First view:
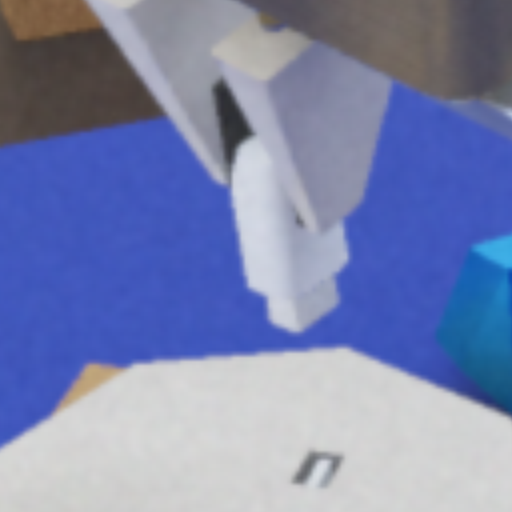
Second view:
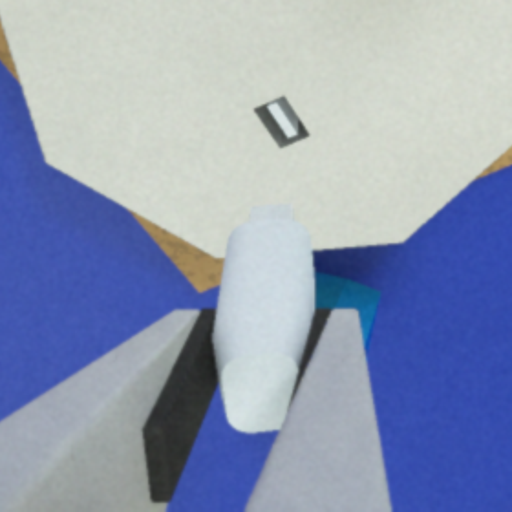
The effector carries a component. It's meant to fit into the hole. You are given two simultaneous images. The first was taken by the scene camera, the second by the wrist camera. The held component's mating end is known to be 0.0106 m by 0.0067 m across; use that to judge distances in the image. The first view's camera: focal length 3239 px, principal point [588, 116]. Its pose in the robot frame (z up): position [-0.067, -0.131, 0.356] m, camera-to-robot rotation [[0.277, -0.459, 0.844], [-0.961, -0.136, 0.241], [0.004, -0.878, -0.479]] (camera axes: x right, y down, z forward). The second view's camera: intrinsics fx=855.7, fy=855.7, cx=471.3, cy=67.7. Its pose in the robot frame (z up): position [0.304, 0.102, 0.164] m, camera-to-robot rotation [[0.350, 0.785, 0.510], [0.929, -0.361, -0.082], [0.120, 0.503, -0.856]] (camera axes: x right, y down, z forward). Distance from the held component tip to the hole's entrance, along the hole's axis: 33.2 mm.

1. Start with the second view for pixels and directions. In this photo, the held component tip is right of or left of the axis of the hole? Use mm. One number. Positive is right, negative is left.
+0.9
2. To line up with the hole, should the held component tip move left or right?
left
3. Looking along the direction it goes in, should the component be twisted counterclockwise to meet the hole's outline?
Yes.
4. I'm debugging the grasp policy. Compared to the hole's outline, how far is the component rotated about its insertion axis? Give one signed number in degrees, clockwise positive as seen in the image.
25°
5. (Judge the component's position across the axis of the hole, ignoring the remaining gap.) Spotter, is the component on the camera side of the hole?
Yes
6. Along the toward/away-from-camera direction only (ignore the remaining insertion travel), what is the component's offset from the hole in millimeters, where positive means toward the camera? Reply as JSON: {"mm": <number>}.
{"mm": 0.7}
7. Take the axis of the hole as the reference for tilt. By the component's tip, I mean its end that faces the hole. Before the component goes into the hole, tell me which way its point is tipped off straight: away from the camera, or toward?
Away
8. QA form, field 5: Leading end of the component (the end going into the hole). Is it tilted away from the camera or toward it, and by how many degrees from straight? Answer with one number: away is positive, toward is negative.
6°
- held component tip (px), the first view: [305, 313]
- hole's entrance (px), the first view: [318, 469]
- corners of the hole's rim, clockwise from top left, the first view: [309, 449], [345, 455], [327, 488], [290, 483]
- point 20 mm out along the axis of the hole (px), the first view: [314, 376]
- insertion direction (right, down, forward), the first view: [0.00, 0.88, 0.48]
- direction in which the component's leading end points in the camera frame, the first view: [0.09, 0.85, 0.52]
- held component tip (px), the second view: [274, 230]
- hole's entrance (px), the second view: [282, 122]
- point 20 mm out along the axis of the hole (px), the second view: [274, 184]
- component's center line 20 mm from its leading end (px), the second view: [268, 311]
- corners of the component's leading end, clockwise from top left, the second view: [250, 205], [292, 202], [297, 254], [256, 258]
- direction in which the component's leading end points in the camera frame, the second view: [-0.16, -0.42, 0.89]
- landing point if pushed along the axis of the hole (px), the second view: [287, 120]
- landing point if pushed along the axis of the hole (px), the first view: [311, 468]
